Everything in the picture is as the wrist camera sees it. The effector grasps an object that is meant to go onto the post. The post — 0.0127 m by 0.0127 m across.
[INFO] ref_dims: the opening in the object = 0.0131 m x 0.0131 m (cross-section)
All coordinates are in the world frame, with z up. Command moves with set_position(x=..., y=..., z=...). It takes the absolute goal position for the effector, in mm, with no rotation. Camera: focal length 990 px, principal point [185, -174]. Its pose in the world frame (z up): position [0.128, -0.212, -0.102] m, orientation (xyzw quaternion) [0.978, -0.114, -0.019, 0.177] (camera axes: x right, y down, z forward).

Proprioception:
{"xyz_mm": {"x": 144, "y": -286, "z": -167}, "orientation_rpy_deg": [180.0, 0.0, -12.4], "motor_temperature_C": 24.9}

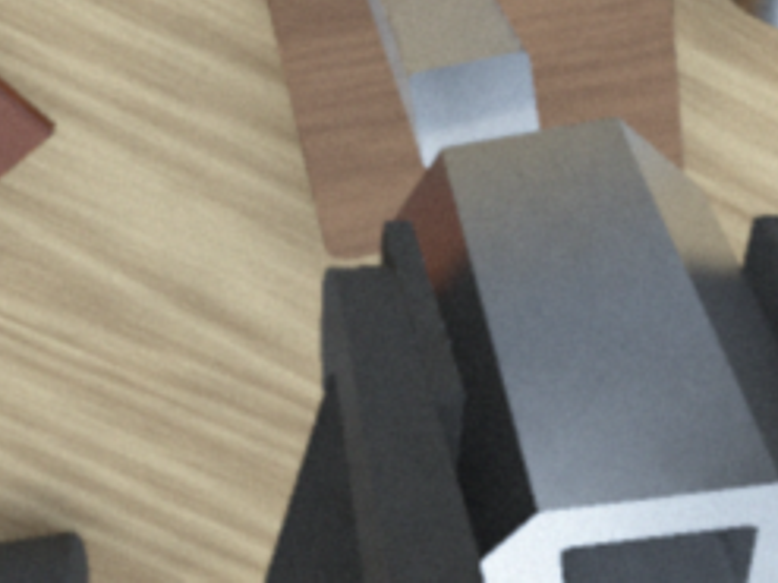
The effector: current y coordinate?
-286
